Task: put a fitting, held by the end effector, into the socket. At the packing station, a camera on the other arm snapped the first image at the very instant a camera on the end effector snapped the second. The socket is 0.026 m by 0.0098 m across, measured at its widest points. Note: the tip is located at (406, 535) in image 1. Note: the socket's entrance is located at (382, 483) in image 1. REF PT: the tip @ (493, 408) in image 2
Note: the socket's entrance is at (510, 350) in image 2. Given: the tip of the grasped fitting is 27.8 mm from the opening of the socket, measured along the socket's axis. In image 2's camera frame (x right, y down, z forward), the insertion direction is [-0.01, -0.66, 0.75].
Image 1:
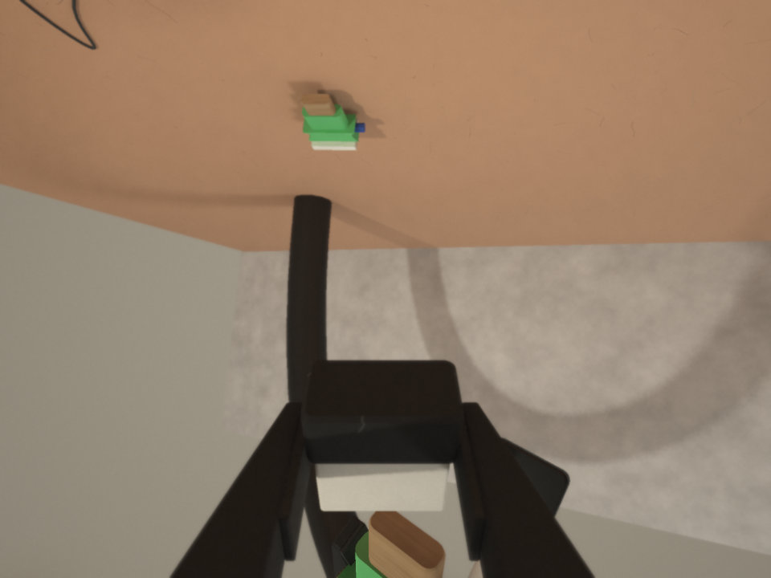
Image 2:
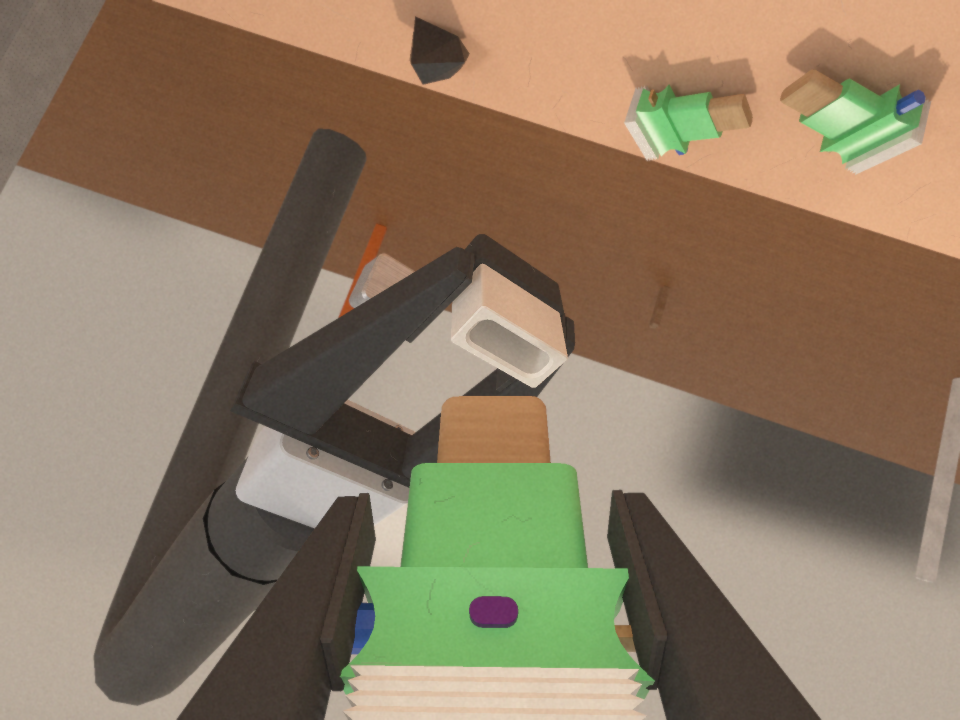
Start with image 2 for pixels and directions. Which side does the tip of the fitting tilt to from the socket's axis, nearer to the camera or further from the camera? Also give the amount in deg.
3° nearer
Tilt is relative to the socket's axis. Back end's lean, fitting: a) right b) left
b
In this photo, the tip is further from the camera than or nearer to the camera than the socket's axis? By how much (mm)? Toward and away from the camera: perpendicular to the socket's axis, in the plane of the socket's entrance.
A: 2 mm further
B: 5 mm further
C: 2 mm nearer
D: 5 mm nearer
D
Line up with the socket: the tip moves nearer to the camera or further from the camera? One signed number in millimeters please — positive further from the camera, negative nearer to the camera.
5
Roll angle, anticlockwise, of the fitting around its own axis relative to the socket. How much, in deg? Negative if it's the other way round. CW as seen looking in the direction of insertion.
39
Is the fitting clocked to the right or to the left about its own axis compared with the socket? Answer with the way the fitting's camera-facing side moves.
left
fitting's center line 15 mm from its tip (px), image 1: (404, 562)
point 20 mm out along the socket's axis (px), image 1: (382, 522)
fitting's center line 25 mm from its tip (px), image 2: (493, 495)
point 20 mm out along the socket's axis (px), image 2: (514, 399)
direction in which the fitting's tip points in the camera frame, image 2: [0.02, -0.70, 0.71]
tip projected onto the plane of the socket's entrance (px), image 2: (490, 337)
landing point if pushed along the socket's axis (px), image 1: (409, 482)
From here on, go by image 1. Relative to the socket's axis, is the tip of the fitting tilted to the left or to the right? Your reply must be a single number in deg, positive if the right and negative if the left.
1
